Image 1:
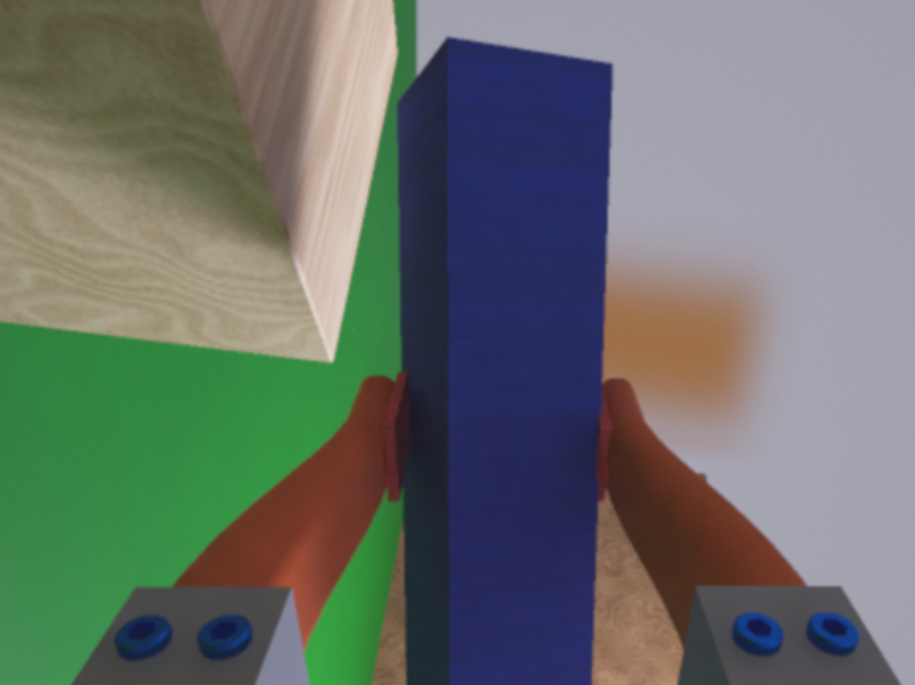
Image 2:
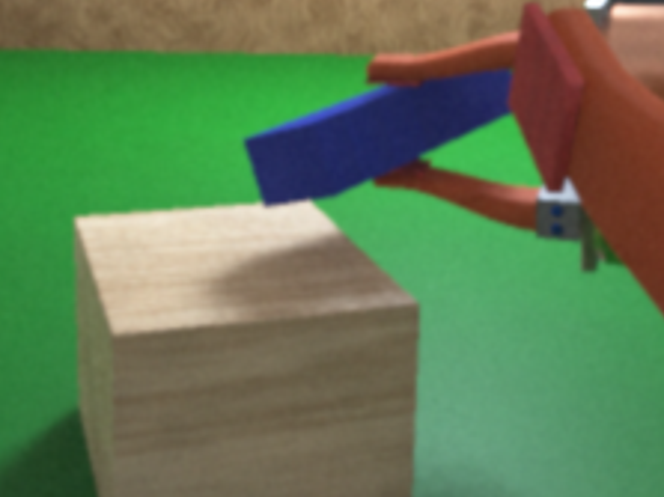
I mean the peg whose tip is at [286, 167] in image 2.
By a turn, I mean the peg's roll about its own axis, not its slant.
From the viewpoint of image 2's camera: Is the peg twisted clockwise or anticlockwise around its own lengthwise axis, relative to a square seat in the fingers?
Anticlockwise
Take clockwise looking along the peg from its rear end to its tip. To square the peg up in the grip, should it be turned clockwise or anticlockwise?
Anticlockwise
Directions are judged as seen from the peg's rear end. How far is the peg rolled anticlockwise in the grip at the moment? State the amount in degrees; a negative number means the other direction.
-19
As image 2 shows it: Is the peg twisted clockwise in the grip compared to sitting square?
No
